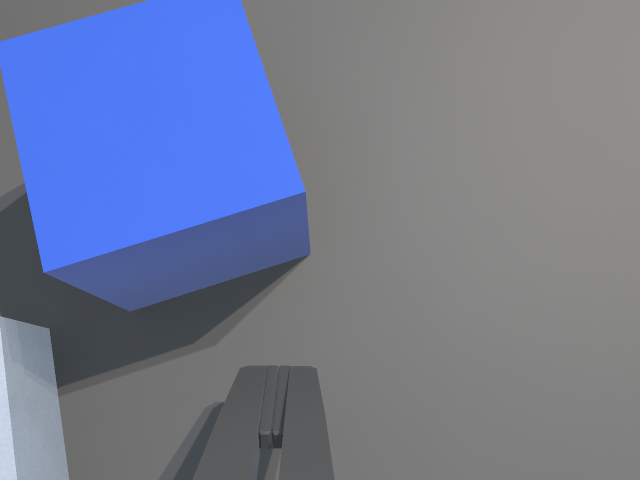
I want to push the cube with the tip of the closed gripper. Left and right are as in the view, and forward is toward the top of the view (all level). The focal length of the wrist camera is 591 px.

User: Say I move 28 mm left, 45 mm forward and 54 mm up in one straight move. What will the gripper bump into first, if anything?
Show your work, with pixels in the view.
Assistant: Path of the gripper's tip: (279, 372) to (89, 76)
Height above the table: 15 mm to 69 mm
After 37 mm, a finger hits the cube at (165, 245).
Answer: The cube
